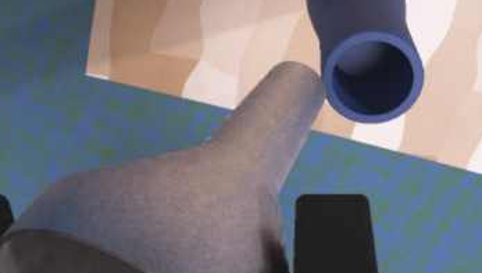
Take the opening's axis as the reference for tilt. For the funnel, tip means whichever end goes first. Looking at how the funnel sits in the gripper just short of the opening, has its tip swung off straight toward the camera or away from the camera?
Its tip has swung 7° toward the camera.

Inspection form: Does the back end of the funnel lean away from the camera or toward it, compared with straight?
The back end leans 7° away from the camera.

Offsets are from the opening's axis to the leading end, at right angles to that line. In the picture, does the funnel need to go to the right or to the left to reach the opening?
It needs to go to the right.

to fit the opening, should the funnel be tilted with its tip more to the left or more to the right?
left
